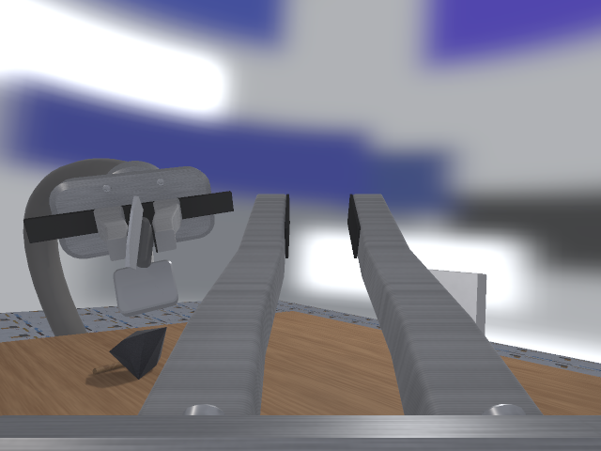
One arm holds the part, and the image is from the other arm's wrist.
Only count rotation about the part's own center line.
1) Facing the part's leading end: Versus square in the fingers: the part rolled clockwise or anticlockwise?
clockwise

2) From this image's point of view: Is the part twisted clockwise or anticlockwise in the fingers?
clockwise

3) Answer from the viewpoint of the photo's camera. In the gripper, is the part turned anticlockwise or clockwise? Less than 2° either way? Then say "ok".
clockwise

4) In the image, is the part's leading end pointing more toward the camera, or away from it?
toward

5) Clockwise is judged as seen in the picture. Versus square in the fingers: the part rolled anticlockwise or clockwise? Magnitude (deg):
clockwise, 16°
